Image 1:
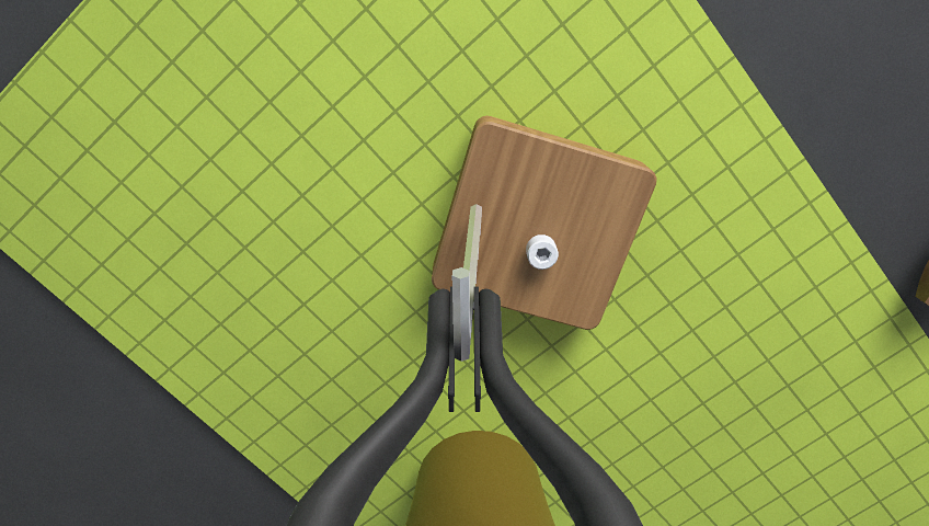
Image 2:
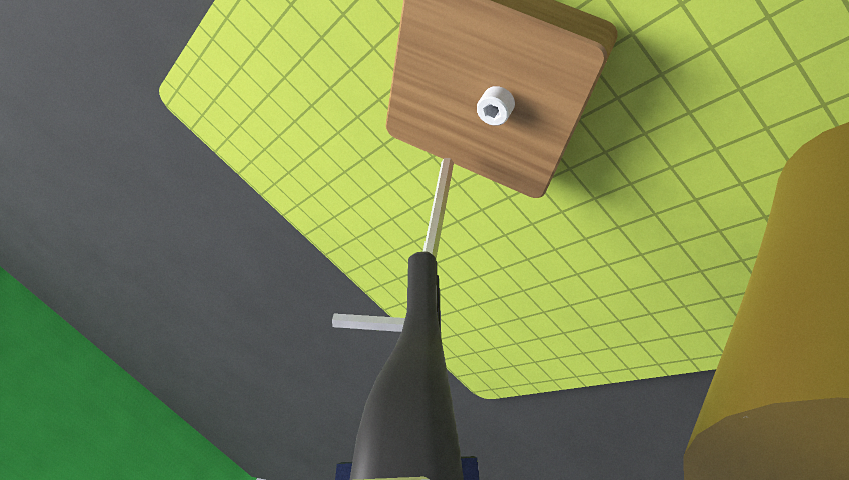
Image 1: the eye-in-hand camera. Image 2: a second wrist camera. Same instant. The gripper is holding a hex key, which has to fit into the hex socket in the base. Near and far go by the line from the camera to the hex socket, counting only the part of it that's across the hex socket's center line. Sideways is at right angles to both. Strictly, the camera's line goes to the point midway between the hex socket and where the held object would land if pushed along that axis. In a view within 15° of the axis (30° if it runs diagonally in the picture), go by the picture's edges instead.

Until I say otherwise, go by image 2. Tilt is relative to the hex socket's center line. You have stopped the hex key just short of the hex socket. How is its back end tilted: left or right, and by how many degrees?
Right, 15°
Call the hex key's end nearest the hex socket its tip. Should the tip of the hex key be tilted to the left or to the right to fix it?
The tip should be tilted to the right.
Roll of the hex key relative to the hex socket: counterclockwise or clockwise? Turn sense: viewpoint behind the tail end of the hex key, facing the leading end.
counterclockwise
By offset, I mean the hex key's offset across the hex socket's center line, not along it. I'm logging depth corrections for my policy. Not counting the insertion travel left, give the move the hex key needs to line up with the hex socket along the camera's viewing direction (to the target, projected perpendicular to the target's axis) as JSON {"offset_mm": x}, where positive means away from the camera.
{"offset_mm": -23.5}
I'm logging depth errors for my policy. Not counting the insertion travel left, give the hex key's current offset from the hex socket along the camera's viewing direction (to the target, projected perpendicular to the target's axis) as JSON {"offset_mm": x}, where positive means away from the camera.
{"offset_mm": 23.5}
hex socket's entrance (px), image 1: (542, 255)
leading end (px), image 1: (476, 209)
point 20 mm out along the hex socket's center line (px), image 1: (551, 282)
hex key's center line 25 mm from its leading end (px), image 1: (471, 261)
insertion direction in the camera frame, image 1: [0.00, -0.35, 0.94]
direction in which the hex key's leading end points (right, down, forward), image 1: [0.07, -0.58, 0.81]
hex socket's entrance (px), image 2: (491, 112)
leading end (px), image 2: (447, 161)
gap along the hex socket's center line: 0.6 mm
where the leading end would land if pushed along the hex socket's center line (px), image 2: (448, 160)
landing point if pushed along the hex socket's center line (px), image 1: (476, 208)
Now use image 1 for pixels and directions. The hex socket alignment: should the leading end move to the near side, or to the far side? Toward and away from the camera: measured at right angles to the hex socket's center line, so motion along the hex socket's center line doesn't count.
far side
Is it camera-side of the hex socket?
Yes.
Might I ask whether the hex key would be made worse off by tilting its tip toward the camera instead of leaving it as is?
Yes
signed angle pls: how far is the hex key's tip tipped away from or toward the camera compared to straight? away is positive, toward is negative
-14°
